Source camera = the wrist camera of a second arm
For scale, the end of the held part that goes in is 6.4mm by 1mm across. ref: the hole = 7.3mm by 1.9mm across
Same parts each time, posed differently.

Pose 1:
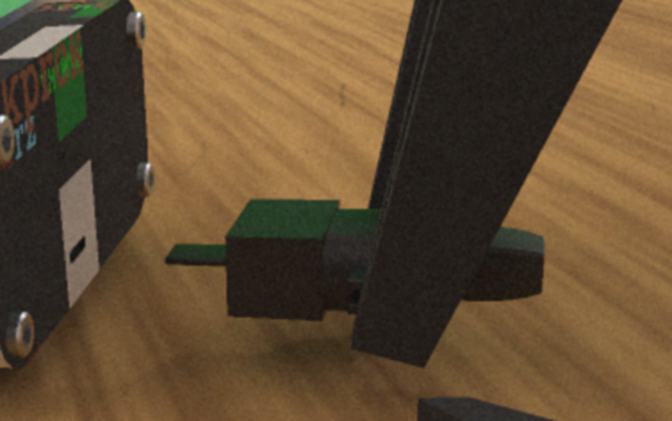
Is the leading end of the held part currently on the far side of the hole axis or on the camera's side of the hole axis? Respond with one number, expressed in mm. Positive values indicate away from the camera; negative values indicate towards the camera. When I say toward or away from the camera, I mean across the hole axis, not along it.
-2.9
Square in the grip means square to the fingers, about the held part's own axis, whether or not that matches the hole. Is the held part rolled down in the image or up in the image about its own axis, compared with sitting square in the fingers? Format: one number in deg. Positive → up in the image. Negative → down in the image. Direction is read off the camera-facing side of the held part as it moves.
2
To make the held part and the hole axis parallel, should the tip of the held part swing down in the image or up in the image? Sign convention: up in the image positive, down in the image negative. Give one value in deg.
0
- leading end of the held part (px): (170, 253)
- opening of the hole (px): (77, 249)

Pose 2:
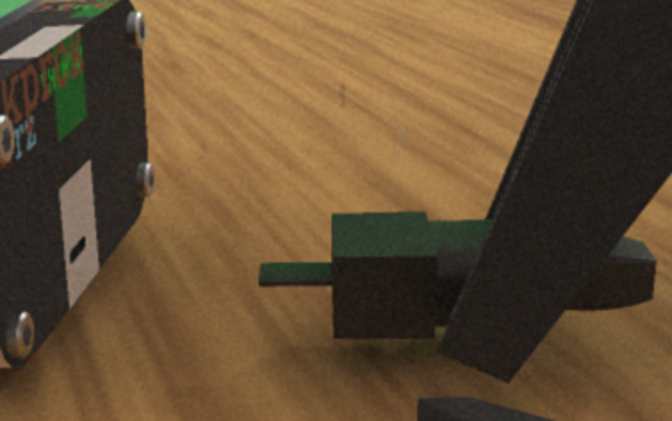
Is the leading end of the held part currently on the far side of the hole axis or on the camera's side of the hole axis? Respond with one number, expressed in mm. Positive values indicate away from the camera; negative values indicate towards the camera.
-3.2
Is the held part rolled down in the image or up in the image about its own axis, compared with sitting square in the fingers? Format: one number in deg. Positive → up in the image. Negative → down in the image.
0
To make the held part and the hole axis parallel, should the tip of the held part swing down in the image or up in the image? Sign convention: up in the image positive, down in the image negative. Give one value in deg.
3
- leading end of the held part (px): (259, 274)
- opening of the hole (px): (77, 249)

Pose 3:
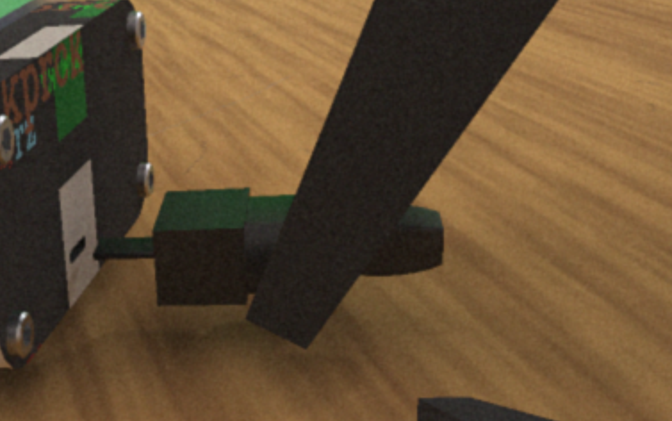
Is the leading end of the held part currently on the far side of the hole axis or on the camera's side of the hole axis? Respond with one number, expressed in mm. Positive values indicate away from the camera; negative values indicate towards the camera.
0.2
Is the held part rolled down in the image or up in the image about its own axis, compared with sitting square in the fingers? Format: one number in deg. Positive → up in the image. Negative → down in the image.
0
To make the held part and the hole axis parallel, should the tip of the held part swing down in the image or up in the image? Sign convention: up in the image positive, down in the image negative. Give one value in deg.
3
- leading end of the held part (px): (96, 249)
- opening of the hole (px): (77, 249)

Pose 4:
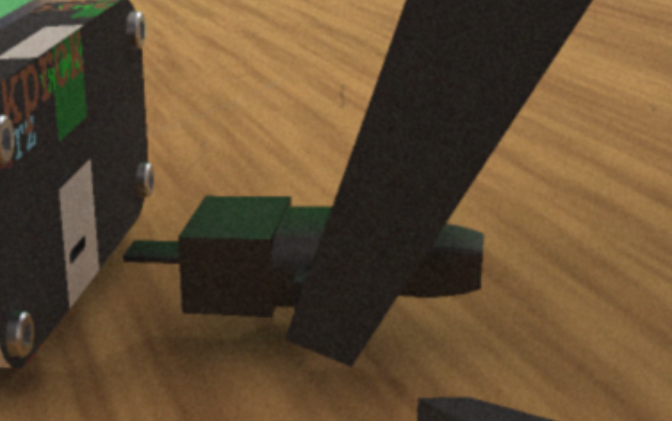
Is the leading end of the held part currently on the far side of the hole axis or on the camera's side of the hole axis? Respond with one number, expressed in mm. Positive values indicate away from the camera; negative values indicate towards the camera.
0.0
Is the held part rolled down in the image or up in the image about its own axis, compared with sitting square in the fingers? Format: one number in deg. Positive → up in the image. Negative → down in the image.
0
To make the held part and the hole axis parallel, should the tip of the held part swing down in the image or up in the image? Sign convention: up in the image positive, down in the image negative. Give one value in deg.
0
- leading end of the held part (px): (128, 250)
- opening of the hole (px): (77, 249)

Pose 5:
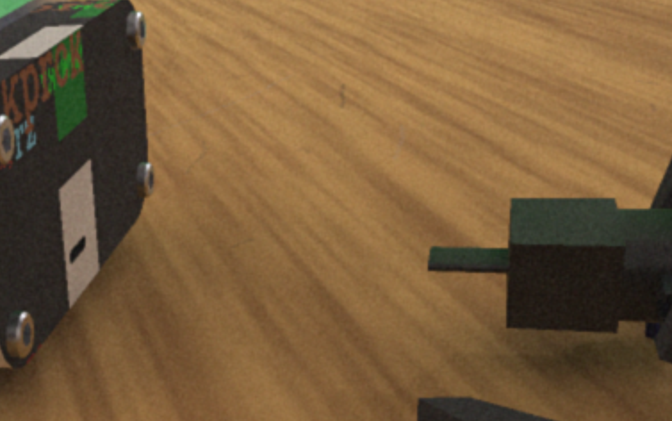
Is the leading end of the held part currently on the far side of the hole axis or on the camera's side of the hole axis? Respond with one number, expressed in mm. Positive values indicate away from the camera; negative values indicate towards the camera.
0.0
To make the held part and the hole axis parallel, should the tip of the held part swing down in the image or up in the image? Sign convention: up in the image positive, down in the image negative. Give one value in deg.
0
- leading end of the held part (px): (429, 258)
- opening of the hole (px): (77, 249)

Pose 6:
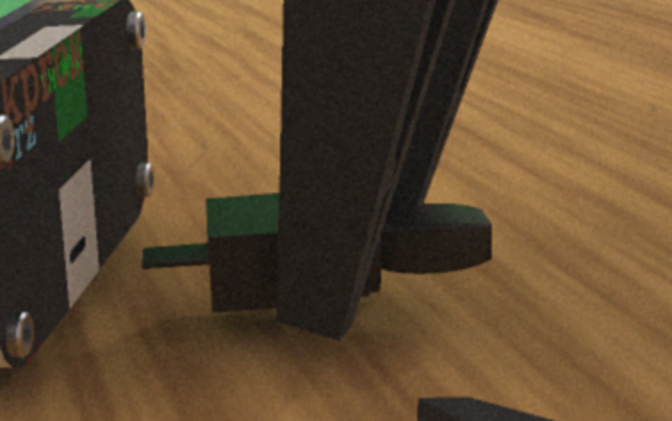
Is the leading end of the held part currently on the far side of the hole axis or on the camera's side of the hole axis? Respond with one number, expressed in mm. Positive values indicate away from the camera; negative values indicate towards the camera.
2.6
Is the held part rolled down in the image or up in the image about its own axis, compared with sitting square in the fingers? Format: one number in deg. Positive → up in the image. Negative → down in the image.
1
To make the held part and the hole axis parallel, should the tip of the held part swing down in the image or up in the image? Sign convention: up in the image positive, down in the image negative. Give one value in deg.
6
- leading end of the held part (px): (142, 258)
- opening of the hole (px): (77, 249)

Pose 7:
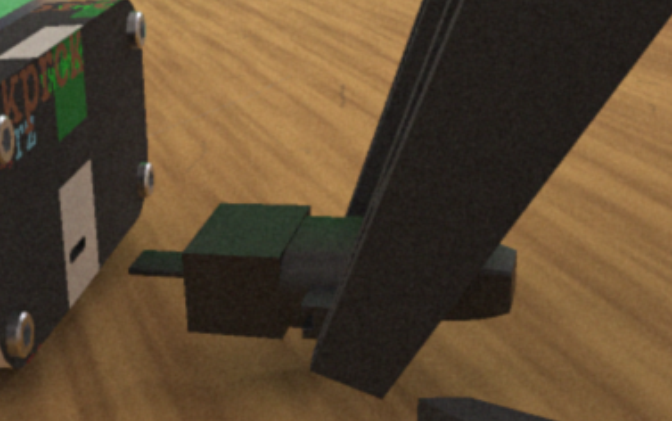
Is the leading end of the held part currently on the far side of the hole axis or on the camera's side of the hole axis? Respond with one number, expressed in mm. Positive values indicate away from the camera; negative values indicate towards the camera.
-8.5
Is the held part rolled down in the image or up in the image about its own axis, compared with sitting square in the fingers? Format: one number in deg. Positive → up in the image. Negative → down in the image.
0
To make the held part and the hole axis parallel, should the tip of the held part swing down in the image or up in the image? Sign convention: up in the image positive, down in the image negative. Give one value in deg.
-1
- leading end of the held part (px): (136, 262)
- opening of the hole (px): (77, 249)

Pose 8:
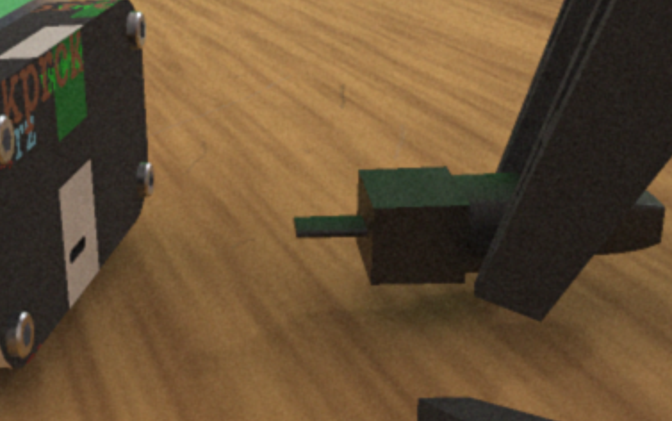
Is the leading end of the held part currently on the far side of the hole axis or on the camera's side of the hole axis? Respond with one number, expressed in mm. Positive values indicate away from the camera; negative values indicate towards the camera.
8.1
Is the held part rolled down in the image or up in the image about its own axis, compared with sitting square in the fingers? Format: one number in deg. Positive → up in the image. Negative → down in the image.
0
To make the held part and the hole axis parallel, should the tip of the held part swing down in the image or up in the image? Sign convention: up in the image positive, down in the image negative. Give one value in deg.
3
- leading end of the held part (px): (295, 227)
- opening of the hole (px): (77, 249)
